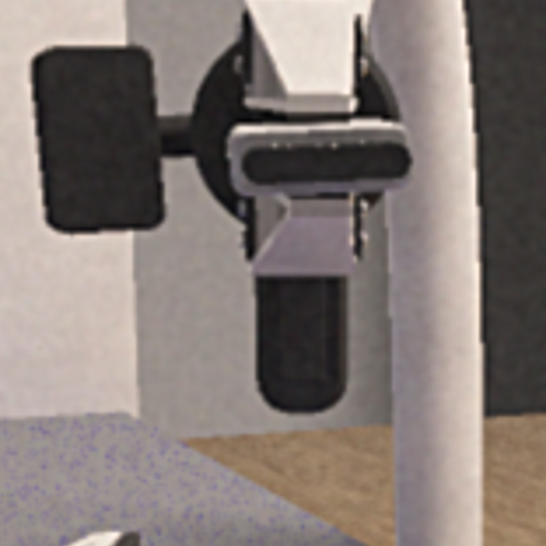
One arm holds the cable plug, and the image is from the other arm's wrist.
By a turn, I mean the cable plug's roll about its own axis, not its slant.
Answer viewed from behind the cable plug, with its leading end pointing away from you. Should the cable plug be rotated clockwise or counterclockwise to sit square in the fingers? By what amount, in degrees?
counterclockwise, 3 degrees
